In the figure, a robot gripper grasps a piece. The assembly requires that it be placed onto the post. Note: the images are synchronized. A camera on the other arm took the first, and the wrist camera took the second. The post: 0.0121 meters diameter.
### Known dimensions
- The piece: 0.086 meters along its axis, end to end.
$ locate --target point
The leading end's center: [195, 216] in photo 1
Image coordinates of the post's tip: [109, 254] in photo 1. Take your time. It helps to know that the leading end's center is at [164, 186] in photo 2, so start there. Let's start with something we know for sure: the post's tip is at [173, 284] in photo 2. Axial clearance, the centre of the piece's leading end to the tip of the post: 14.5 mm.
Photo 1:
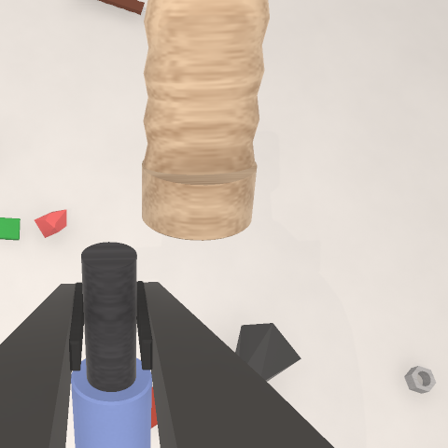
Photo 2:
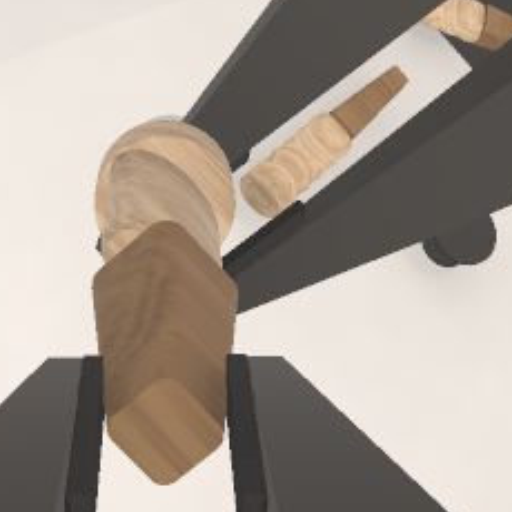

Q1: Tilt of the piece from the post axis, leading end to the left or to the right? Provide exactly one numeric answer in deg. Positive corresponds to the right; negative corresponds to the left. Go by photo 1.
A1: 0
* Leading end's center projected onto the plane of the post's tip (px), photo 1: [192, 283]
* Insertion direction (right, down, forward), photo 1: [0.03, 0.87, 0.50]
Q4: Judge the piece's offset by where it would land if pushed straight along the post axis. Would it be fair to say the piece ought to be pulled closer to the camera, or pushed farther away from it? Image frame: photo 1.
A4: pushed
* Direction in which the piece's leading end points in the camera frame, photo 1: [0.03, 0.87, 0.49]
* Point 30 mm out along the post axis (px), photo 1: [106, 117]
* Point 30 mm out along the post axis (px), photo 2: [175, 352]
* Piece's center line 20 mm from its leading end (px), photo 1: [201, 109]
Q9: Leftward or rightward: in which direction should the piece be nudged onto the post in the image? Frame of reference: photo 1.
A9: Leftward
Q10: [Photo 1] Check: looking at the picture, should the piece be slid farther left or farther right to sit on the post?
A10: Farther left
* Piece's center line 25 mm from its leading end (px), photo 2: [164, 236]
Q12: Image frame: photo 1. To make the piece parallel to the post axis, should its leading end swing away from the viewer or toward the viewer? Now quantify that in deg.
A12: 0°
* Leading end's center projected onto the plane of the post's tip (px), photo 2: [164, 162]
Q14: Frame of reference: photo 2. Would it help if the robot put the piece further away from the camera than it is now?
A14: Yes
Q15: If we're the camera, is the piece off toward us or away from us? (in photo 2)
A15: toward us
